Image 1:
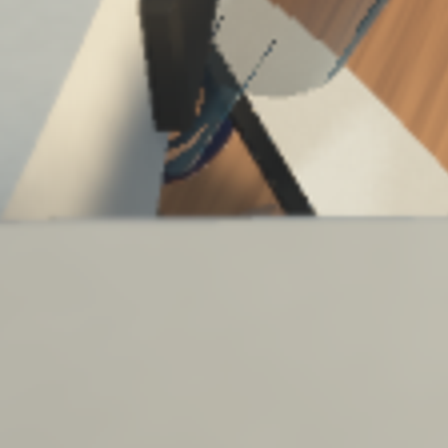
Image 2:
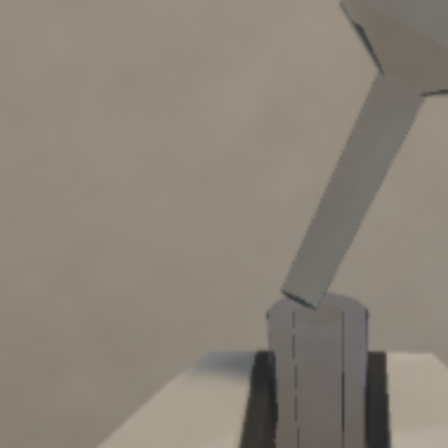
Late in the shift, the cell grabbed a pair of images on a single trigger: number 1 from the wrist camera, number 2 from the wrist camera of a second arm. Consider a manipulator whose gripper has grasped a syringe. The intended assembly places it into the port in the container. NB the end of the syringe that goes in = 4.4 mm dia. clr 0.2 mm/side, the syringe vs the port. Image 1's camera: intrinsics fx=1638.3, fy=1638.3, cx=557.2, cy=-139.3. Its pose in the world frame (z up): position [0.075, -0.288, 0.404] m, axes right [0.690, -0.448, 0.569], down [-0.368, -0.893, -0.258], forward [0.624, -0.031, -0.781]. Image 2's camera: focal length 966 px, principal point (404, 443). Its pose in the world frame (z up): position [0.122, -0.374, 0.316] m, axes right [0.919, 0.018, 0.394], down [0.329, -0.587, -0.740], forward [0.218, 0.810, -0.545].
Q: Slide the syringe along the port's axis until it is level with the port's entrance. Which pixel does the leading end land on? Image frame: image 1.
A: (172, 153)

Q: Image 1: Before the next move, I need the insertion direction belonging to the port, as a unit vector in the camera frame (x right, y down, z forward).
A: [-0.26, 0.14, 0.96]

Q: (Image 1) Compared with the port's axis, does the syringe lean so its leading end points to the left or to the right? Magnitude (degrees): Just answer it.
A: Left, 13°

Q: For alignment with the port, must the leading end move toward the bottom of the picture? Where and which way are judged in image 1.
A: No

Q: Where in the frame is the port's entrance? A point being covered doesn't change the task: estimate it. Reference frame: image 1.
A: (157, 94)

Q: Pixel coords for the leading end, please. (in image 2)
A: (298, 300)

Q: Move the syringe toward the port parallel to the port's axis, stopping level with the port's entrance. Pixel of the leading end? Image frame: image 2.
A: (300, 338)

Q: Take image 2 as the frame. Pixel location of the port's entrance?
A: (317, 313)

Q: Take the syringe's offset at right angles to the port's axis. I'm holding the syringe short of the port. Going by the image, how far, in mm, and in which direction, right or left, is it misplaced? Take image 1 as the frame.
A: 1.3 mm, right

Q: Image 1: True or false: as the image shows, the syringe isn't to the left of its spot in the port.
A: True

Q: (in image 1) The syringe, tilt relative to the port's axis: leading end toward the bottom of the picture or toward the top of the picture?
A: Down

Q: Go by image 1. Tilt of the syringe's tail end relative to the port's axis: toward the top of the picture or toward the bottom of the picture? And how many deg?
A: Up, 29°

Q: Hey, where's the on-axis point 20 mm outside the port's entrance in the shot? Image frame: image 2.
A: (313, 92)

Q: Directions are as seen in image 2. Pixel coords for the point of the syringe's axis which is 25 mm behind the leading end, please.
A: (430, 24)

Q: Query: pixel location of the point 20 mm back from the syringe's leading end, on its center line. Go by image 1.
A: (248, 28)

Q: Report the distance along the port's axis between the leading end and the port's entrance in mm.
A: 3.7 mm

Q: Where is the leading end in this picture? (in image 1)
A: (173, 154)

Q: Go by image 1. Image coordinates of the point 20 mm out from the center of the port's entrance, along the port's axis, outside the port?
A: (165, 93)

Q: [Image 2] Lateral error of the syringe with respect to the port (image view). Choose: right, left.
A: Left

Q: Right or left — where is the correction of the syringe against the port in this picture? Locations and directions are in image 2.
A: Right
